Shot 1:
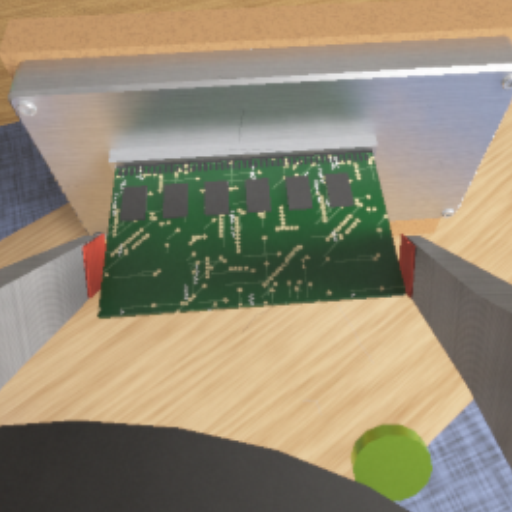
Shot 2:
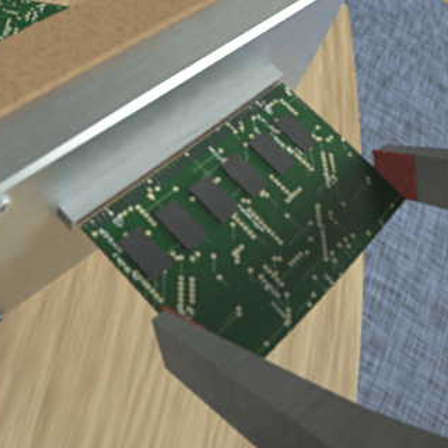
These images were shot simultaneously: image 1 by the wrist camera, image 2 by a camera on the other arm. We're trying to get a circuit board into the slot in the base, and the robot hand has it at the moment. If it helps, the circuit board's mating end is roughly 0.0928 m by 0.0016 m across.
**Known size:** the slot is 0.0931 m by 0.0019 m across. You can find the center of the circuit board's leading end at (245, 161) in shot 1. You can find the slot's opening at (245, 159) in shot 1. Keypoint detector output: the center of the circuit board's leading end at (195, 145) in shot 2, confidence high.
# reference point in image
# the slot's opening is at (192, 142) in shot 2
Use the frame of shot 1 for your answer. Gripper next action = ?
It's lined up and straight, so slide it straight in.
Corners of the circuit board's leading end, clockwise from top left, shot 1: (121, 167), (366, 152), (365, 155), (123, 170)
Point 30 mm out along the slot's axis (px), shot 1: (249, 226)
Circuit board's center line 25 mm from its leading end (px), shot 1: (248, 216)
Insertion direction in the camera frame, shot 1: [-0.08, -0.85, 0.52]
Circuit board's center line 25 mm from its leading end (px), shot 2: (254, 202)
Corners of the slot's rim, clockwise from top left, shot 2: (83, 217), (276, 81), (274, 85), (82, 221)
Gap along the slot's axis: 1 mm
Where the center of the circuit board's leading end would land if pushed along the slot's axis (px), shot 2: (192, 142)
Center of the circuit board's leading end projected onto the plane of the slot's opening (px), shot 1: (245, 159)
